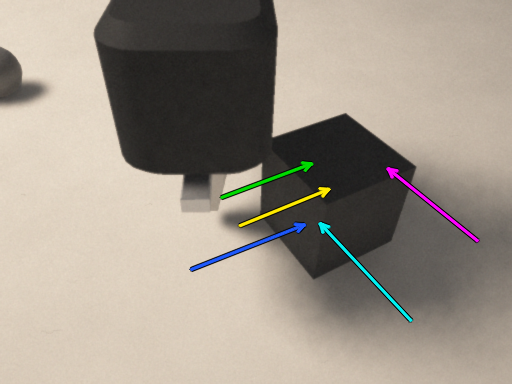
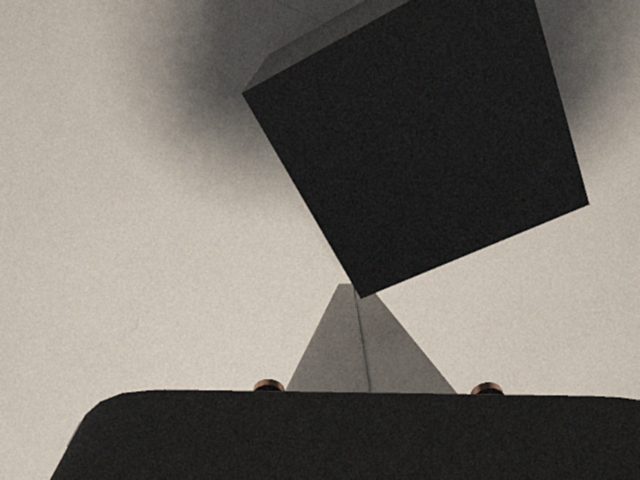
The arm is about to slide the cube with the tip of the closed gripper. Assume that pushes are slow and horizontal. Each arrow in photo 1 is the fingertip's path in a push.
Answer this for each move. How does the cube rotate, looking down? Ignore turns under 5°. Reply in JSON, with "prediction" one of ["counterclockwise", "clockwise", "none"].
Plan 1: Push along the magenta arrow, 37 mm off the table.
{"prediction": "counterclockwise"}
